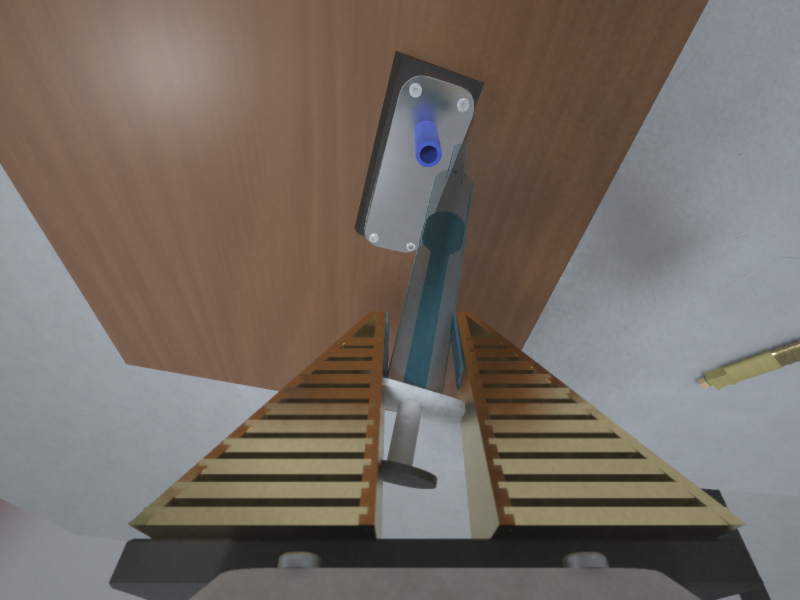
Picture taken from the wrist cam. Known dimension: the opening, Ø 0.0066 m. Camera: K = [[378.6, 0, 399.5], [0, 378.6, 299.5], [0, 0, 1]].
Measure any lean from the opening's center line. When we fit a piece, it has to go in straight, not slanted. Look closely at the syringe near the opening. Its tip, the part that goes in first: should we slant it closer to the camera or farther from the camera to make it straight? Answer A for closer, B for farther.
B

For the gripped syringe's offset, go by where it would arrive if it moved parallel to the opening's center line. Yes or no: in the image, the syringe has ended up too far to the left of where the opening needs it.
No

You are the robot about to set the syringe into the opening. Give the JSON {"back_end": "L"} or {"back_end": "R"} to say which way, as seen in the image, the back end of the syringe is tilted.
{"back_end": "L"}

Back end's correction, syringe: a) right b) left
a
